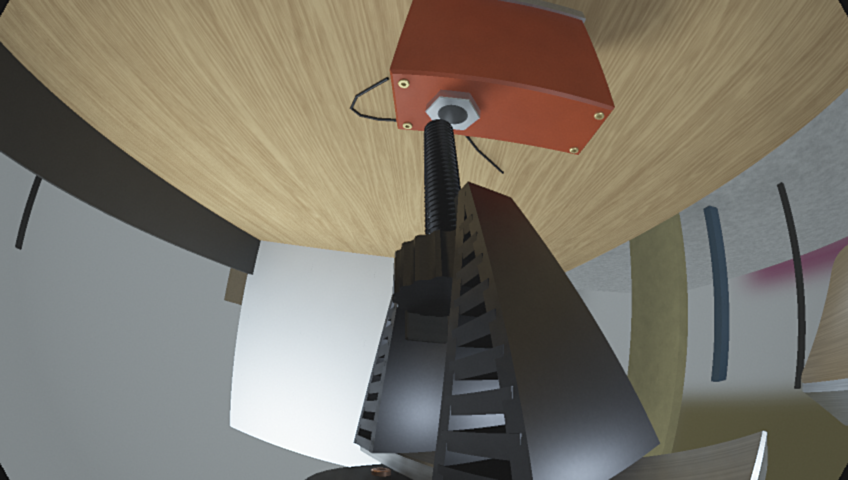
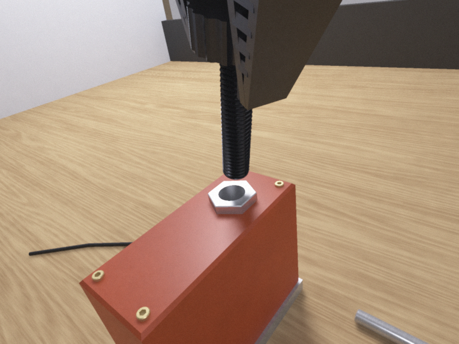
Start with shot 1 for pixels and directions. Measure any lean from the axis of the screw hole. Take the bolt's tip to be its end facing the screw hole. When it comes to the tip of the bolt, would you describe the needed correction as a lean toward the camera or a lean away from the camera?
Toward
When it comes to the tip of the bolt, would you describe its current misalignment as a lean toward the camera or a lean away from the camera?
Away
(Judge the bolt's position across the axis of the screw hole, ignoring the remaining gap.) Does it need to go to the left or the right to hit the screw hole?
right
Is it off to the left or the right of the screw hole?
left
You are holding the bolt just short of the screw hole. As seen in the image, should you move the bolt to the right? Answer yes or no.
Yes
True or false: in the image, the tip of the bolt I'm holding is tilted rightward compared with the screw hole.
False
